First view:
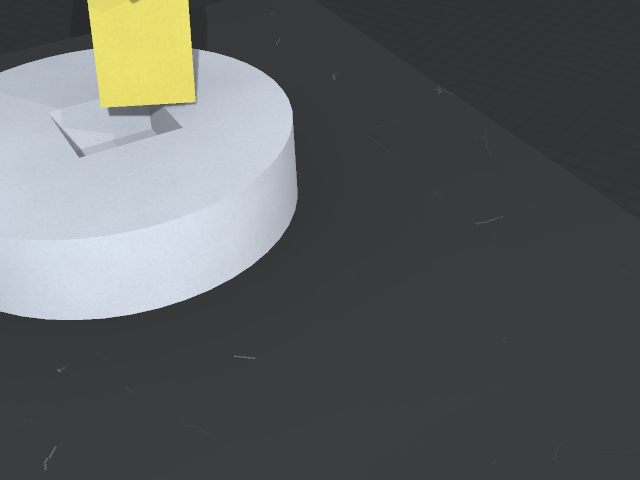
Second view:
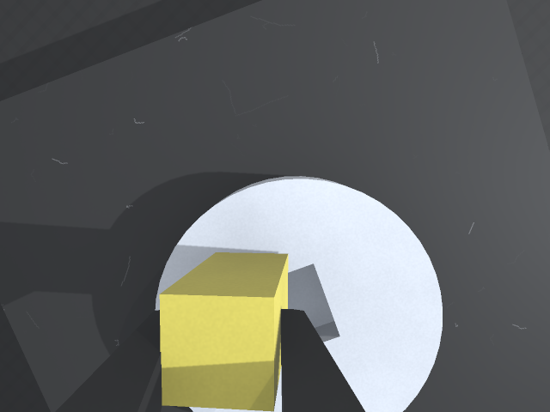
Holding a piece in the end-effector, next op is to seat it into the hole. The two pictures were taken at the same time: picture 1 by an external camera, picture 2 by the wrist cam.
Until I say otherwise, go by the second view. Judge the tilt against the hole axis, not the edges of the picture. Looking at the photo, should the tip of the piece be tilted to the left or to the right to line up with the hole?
To the left.

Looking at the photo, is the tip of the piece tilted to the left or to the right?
To the right.

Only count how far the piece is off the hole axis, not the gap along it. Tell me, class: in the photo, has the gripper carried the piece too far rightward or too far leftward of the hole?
It has carried it too far leftward.

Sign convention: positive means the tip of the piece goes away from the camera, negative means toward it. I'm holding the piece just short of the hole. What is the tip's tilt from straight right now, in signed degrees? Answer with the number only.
3

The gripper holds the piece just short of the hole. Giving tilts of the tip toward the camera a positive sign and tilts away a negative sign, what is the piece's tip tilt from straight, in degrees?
-3°

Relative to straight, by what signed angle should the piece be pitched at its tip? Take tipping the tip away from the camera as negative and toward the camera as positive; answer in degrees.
+3°

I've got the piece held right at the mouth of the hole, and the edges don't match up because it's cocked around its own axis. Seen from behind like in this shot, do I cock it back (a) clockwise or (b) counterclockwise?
b

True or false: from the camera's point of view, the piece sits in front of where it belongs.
True

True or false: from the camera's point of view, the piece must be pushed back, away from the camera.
True
